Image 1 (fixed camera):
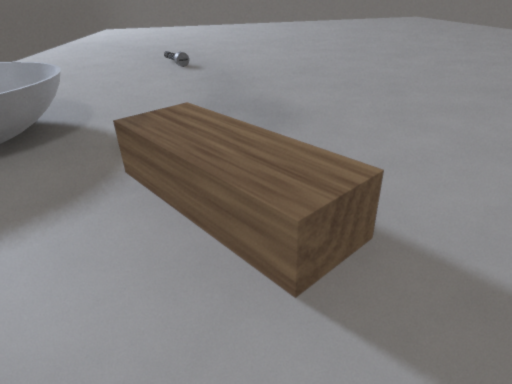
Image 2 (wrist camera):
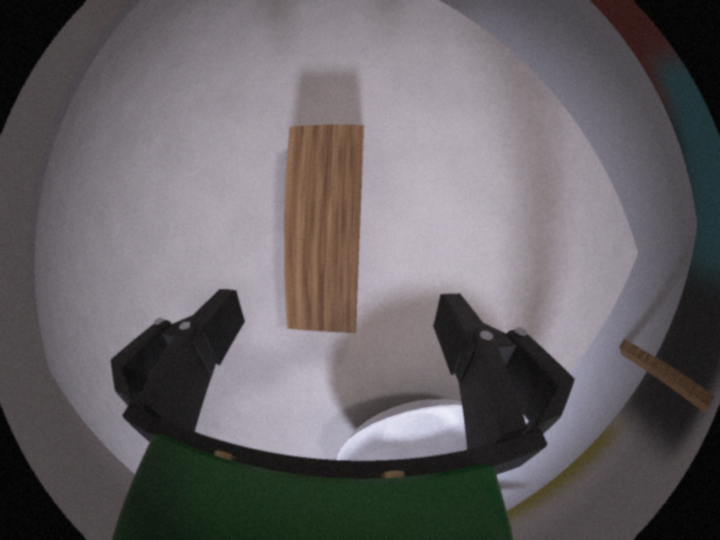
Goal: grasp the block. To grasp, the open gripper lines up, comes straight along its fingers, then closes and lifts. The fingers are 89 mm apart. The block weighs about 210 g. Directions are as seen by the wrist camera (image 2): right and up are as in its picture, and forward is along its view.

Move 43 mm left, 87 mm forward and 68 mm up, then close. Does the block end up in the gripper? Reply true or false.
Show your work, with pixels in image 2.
Open fingertips: (247, 210) and (349, 207)
Their height above the table: 19 mm
Way in: a finger hits the block at (360, 225).
Answer: false

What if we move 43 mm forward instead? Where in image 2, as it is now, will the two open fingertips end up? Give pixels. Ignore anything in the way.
(272, 297) and (414, 299)
